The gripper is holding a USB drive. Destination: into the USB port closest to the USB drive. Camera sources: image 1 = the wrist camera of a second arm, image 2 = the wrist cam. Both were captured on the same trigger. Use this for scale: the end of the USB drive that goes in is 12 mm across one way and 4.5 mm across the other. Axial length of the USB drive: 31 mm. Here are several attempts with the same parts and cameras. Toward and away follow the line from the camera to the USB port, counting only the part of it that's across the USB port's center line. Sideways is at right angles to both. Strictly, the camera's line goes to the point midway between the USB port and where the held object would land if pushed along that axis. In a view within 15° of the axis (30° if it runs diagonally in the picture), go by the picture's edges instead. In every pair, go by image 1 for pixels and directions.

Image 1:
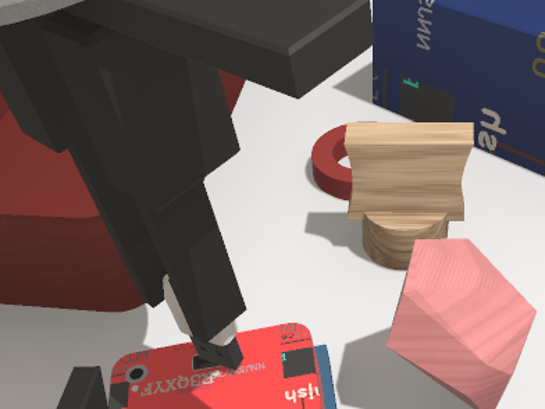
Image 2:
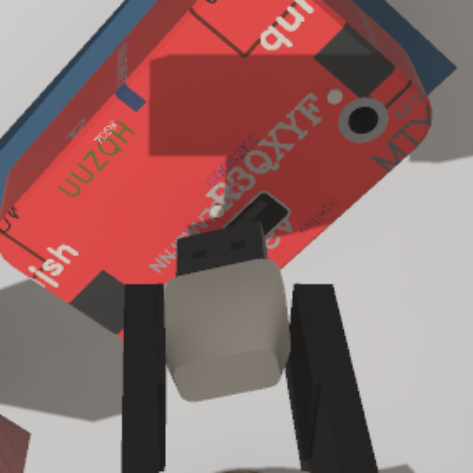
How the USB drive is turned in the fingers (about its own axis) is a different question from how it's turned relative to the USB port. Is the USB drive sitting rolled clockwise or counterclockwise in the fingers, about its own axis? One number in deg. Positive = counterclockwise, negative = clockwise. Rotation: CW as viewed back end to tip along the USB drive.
16.1
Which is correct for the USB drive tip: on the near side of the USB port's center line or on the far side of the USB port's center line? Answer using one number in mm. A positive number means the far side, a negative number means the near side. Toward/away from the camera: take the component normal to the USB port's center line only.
-3.2
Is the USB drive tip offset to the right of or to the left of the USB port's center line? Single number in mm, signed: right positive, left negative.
1.5
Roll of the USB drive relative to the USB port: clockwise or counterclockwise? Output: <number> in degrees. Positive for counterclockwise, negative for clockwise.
-33.8

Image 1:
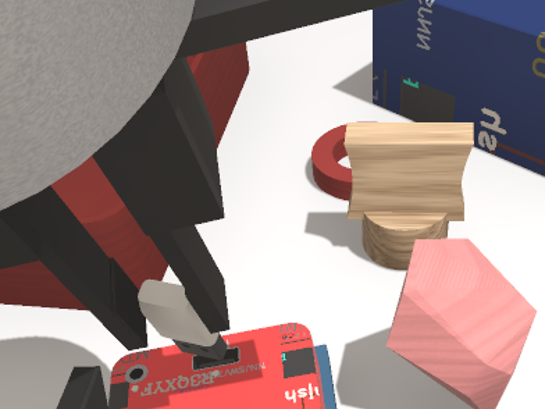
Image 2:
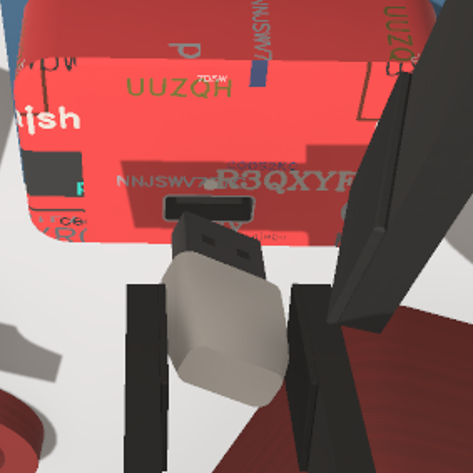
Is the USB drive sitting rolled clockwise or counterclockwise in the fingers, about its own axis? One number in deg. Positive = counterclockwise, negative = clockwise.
-25.0
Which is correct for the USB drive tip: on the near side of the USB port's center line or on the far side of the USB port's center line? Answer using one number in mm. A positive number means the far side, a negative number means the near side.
-3.1
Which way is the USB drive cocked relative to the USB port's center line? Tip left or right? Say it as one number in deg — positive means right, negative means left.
6.2
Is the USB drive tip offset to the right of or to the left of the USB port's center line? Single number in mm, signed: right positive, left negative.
-1.7
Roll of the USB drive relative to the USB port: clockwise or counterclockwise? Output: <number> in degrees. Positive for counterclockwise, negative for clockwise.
-25.0

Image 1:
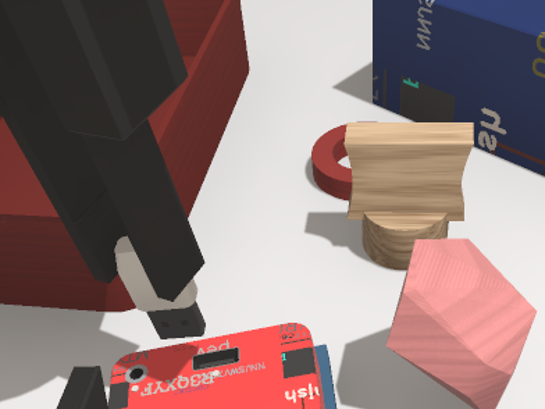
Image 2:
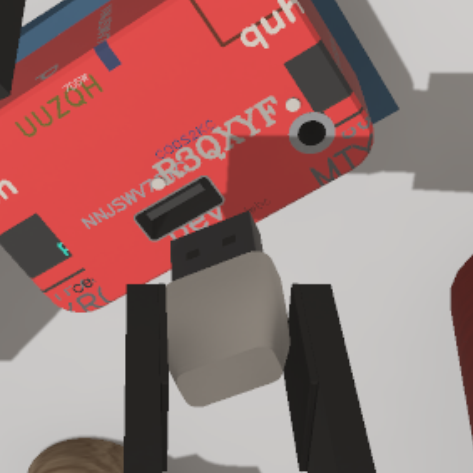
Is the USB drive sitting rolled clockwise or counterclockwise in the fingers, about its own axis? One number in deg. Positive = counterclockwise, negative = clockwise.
25.1
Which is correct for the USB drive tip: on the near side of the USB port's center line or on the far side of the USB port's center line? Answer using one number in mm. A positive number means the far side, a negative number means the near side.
2.3
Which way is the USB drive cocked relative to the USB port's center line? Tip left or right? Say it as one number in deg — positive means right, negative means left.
0.8
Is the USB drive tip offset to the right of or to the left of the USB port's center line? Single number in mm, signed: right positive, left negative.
-5.1
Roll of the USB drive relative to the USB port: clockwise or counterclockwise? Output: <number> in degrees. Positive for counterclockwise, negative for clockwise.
-9.4

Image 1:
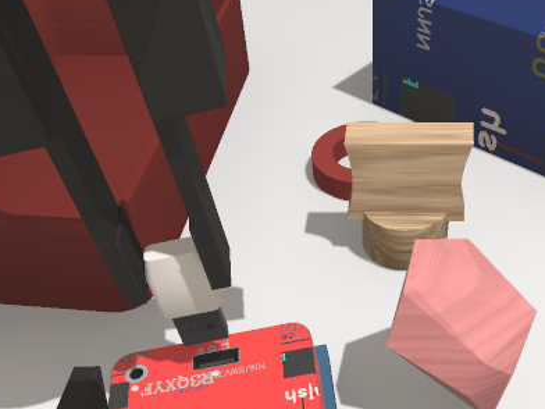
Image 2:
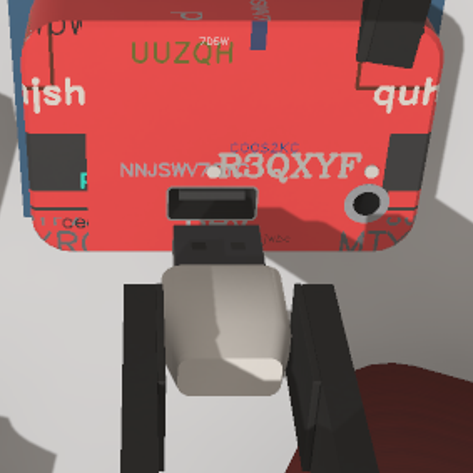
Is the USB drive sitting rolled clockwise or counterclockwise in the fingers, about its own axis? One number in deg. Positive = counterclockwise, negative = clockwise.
0.0
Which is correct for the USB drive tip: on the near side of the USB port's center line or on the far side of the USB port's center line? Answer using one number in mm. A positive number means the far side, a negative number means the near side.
0.0
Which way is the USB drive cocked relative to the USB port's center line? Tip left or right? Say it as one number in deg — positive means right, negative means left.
0.0
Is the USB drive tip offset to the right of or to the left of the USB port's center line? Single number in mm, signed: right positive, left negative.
0.0
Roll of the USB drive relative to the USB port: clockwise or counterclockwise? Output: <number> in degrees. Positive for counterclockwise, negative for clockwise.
0.0

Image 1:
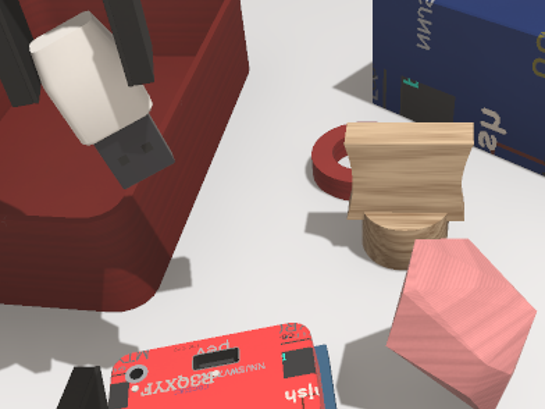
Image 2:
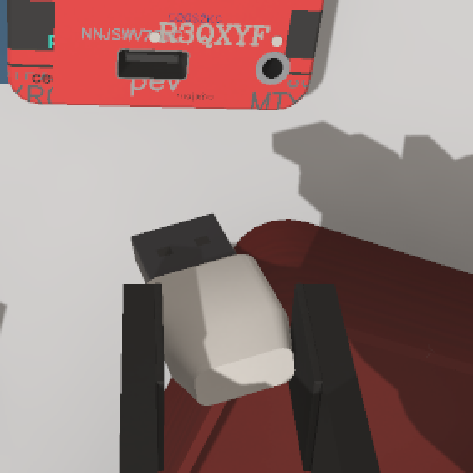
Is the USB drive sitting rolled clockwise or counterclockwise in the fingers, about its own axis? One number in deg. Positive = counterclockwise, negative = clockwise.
9.2
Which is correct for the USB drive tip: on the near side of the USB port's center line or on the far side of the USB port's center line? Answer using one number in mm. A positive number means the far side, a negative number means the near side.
-3.0
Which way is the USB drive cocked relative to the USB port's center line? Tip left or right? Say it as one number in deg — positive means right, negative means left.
9.4
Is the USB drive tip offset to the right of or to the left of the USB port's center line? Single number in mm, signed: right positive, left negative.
2.1
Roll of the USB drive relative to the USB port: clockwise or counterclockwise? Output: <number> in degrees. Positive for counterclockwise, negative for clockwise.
13.3
